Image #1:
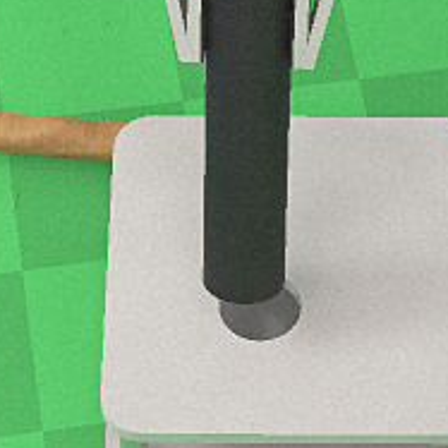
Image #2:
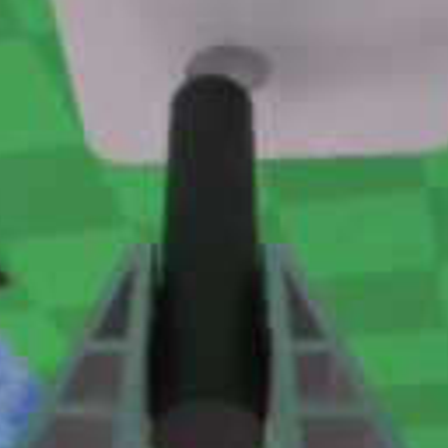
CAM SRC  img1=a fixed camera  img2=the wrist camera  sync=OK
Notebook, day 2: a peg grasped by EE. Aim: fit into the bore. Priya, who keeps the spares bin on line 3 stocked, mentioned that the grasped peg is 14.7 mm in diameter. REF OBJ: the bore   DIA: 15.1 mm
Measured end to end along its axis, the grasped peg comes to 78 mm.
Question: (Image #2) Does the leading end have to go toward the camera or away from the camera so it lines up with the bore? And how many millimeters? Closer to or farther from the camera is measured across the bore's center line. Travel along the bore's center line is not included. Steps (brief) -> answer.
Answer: Image #2: leading end at [211, 111], bore at [228, 72]
Image #1: leading end at [243, 280], bore at [260, 306]
Let g be the gap along the axis, d the offset away from image #2's camera, and s the offset to the right in image #2
s ≈ -3.0 mm
In image #2 it looks 6.6 mm out along the axis: 0.78 g + 0.63 d + 0.01 s = 6.6
In image #1 it looks 4.6 mm out along the axis: 0.55 g - 0.83 d - 0.05 s = 4.6
Solving: g = 8.4 mm, d = 0.2 mm
Answer: 0.2 mm toward
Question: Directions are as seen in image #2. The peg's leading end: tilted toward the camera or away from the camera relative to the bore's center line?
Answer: away
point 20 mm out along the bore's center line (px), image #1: [260, 243]
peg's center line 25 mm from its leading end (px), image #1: [246, 162]
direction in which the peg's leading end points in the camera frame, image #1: [-0.04, 0.87, 0.50]
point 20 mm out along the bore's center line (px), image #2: [229, 166]
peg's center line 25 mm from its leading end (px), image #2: [210, 194]
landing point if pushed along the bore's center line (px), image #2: [211, 73]
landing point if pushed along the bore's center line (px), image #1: [243, 306]
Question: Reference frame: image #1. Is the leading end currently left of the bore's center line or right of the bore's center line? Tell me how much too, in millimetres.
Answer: 3.0 mm left
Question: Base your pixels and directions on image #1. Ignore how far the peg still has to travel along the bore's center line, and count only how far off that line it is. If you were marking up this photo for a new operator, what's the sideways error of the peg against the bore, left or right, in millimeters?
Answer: Left, 3.0 mm
